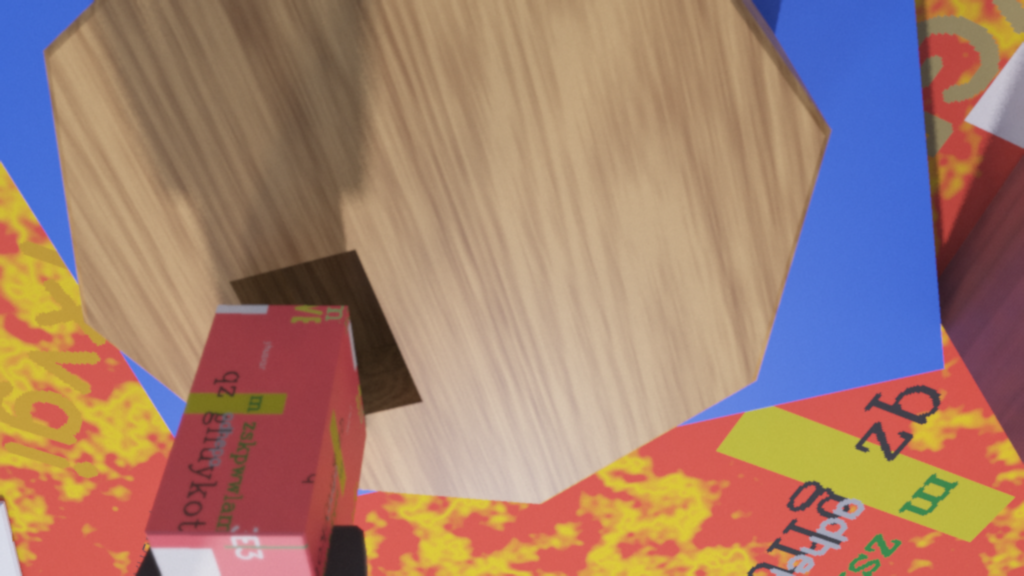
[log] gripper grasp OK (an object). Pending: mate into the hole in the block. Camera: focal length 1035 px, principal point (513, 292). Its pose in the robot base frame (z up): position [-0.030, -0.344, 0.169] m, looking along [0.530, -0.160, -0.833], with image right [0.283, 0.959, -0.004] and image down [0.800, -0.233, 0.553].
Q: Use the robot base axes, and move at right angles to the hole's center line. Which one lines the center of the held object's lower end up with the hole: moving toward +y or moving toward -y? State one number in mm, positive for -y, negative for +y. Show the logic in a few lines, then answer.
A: Move to the right ≈ 3.5 mm, along [0.56, 0.83, 0.00]
Move further from the camera ≈ -4.7 mm, along [0.83, -0.56, 0.00]
y: 3.5 × 0.83 + -4.7 × -0.56 = 5.5 mm
Final answer: -5.5

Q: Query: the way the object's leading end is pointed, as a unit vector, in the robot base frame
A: [-0.14, 0.05, -0.99]

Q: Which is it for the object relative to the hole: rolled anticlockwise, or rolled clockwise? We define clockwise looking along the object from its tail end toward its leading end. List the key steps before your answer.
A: Across its leading end, its midline runs from (236, 371) to (358, 372)
Matched to the hole, that would run from (241, 383) to (353, 360)
So it's rolled about 16° clockwise
Final answer: clockwise

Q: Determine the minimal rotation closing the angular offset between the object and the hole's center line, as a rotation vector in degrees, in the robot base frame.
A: [-3, -8, 0]

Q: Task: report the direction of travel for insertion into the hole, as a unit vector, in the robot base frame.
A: [0.00, 0.00, -1.00]

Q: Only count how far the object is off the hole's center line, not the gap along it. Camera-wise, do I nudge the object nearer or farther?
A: nearer

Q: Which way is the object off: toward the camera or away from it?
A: Away from the camera, 4.7 mm.

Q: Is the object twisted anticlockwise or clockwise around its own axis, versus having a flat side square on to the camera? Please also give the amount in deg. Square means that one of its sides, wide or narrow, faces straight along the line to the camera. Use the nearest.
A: anticlockwise, 17 degrees

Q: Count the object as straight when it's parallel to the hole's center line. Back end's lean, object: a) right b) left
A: a

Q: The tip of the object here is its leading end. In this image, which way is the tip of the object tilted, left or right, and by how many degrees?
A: Left, 2 degrees

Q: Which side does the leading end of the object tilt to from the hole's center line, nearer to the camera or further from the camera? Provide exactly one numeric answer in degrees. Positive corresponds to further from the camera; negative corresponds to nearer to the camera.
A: -8

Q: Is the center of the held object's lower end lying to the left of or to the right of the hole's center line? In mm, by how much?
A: left, 3.5 mm

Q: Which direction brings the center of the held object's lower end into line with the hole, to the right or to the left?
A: right
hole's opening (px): (329, 344)
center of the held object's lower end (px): (297, 371)
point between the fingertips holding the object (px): (265, 534)
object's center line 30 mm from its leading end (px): (257, 548)
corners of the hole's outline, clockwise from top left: (228, 281), (355, 249), (423, 402), (307, 428)
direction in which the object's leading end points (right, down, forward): [0.01, -0.67, 0.74]
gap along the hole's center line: 2.2 mm
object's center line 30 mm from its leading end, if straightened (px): (253, 524)
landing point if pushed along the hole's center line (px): (299, 362)
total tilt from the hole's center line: 9 degrees
